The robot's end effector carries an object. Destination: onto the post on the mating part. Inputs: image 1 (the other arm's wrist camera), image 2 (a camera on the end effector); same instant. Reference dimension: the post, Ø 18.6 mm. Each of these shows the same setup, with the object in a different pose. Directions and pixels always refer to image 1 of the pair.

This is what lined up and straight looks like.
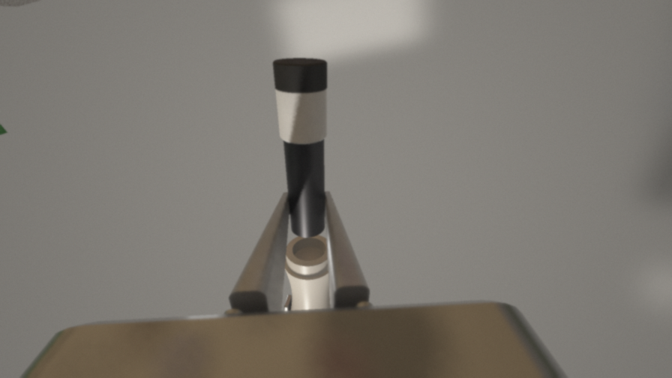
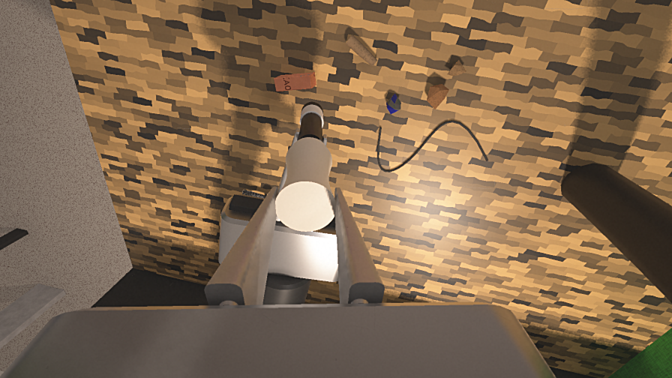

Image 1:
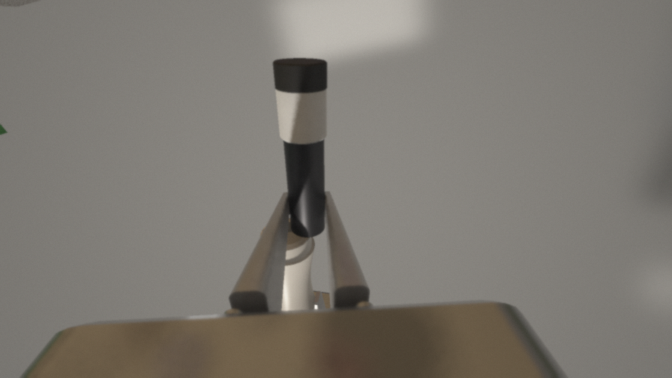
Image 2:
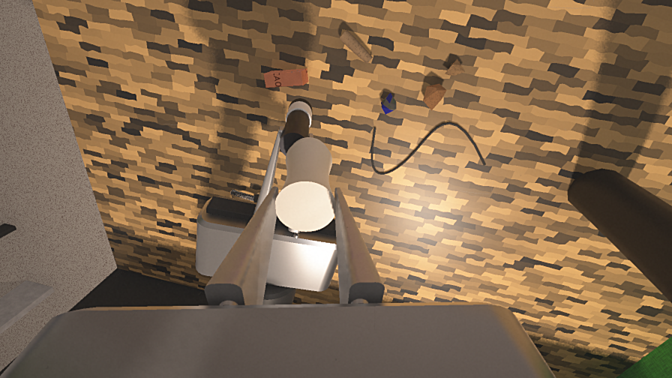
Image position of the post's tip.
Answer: x=308, y=226

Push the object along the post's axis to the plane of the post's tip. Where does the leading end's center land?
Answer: x=285, y=232

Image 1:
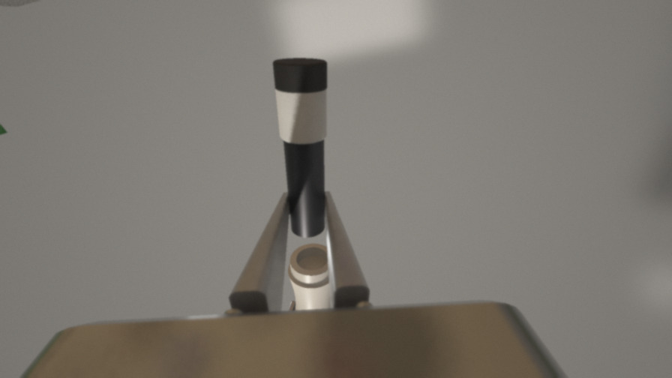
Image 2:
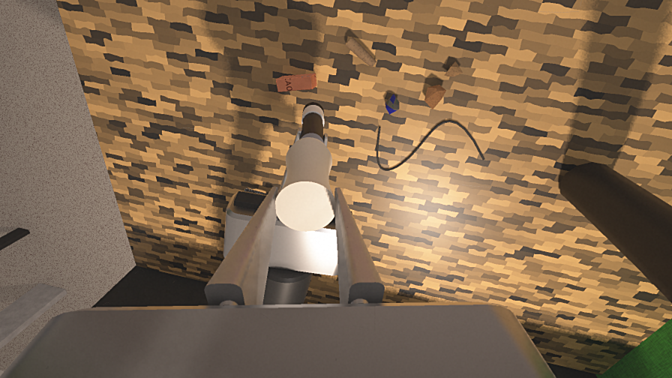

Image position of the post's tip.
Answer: x=308, y=226

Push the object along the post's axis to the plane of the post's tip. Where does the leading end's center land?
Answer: x=310, y=223

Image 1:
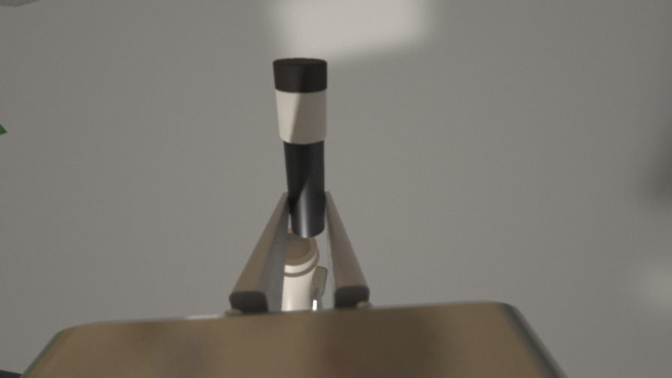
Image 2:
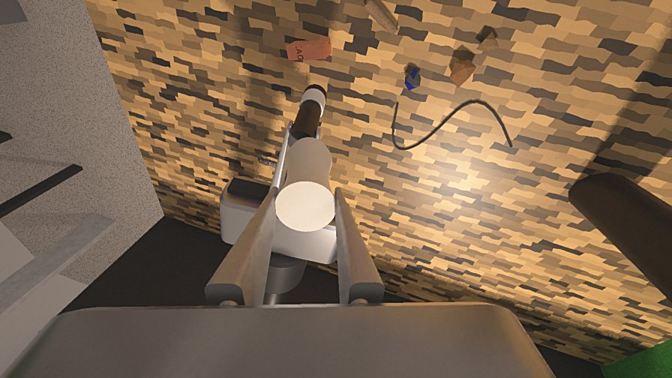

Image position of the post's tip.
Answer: x=308, y=226

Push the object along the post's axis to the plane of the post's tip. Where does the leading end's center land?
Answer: x=292, y=226
